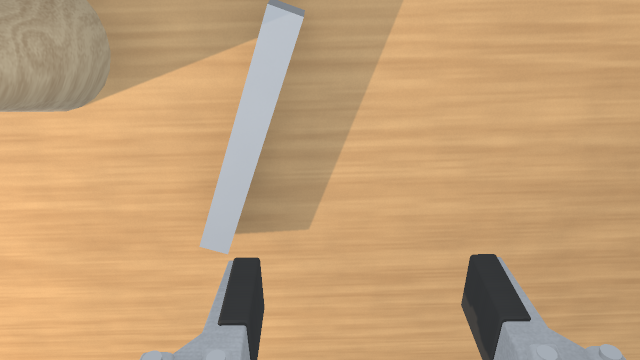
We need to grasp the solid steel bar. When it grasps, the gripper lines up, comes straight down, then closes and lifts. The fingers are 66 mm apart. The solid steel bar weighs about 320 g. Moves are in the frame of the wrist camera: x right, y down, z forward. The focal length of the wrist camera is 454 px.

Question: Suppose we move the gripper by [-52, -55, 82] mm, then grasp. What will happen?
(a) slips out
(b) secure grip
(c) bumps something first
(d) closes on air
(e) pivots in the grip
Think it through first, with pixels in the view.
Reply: Open fingertips: [180, 138] and [310, 137]
Their height above the table: 9 mm
Way in: clear.
The fingers overlap it by 10 mm from their tips.
Width at the pads: 23 mm
Once gripped, the pads press on it head-on.
Weight: about 320 g
Center of mass: [247, 138], 0 mm horizontally from the middle of where it's gripped
The pads can hold that.
Answer: b

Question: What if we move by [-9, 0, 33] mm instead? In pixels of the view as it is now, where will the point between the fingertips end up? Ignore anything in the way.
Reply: [333, 263]

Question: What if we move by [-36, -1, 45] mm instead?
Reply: [269, 257]

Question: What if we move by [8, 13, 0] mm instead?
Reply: [388, 321]
